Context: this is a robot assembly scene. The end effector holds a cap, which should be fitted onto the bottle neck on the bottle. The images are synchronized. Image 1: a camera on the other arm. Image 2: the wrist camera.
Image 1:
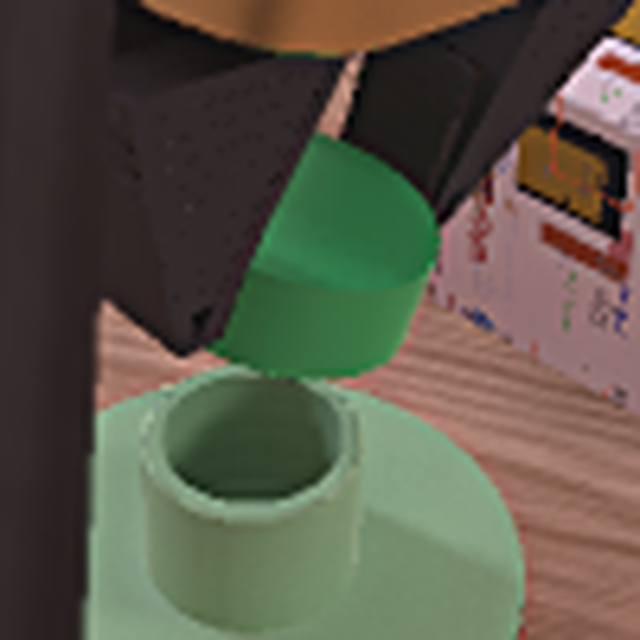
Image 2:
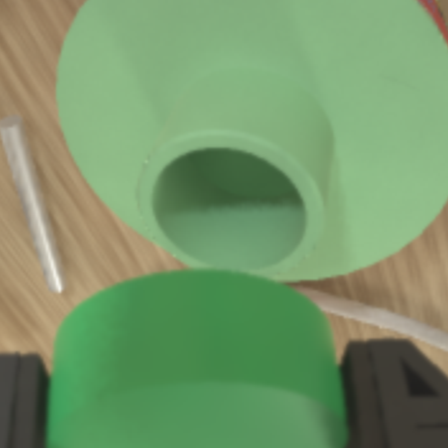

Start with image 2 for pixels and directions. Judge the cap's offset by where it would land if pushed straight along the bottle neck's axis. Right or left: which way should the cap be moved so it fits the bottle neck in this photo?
left
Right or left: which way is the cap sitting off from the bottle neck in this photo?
right
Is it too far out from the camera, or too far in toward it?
Too far out from the camera, 2 mm.
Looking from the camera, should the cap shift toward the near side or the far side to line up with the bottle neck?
Near side
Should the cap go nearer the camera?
Yes
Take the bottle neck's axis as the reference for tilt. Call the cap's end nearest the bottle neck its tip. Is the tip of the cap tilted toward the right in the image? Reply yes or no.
no
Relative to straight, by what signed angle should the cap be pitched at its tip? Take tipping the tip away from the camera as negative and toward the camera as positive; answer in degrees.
-5°
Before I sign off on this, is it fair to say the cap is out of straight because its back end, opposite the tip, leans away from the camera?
Yes
